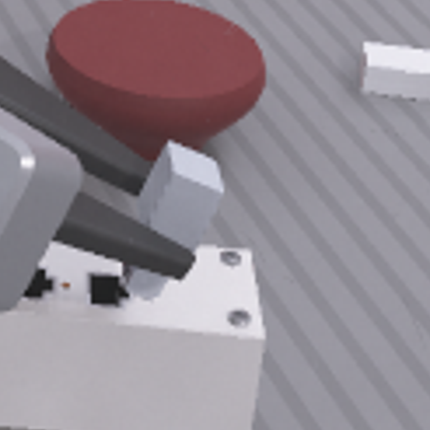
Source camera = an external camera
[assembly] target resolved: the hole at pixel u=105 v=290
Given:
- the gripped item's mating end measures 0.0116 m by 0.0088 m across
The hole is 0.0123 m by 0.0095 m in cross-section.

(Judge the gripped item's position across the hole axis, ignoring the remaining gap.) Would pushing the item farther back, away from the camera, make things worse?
No
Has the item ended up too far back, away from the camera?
No
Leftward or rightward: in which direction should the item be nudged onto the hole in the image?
Leftward
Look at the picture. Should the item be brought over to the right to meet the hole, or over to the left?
left
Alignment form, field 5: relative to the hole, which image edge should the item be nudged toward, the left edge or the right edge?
Left edge
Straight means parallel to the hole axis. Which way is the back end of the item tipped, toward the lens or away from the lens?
Away from the lens
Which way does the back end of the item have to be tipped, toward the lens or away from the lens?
Toward the lens
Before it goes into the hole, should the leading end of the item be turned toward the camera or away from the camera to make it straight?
away
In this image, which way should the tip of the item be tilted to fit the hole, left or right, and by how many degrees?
Right, 18 degrees
